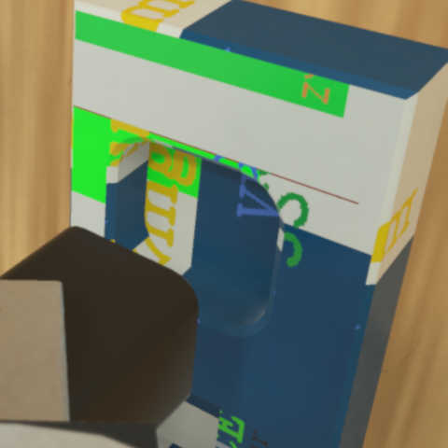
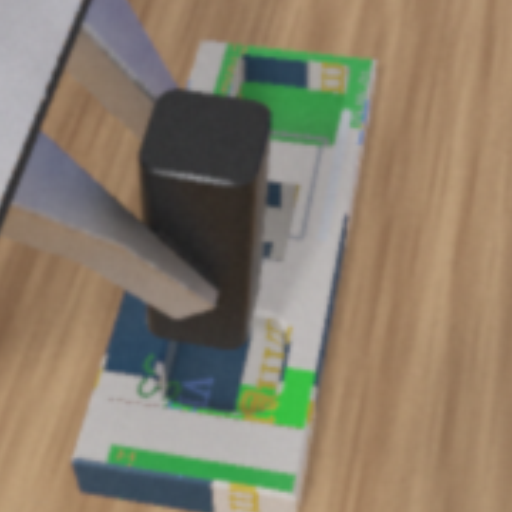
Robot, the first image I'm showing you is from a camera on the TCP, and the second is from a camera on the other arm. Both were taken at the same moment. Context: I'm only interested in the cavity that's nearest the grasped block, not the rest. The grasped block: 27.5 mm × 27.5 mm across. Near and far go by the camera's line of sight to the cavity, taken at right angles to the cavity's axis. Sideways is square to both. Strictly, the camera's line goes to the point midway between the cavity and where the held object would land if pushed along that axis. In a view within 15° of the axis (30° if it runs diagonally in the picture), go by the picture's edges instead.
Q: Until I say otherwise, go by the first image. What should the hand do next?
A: Swing the grasped block's tail end 3° towards the camera, pivoting on its leading end. Shift the grasped block 0.3 cm up in the image and 0.4 cm away from the camera. Then slide it straight in.
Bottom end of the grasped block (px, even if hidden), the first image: (126, 312)
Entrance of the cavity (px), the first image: (186, 237)
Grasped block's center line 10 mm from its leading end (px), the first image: (89, 344)
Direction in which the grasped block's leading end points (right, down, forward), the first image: [0.67, -0.40, 0.62]
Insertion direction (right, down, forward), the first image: [0.64, -0.40, 0.66]
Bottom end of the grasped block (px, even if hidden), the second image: (204, 304)
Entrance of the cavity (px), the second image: (223, 356)
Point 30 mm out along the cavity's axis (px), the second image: (219, 295)
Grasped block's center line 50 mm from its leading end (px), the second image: (205, 178)
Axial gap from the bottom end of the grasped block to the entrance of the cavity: 2.7 cm
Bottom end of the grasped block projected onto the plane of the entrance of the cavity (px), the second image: (208, 359)
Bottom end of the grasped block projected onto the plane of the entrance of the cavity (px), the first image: (206, 238)
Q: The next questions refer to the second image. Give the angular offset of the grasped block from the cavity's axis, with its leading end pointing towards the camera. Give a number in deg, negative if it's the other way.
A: 1
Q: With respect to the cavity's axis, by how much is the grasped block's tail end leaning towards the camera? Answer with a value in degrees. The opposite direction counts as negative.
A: -1
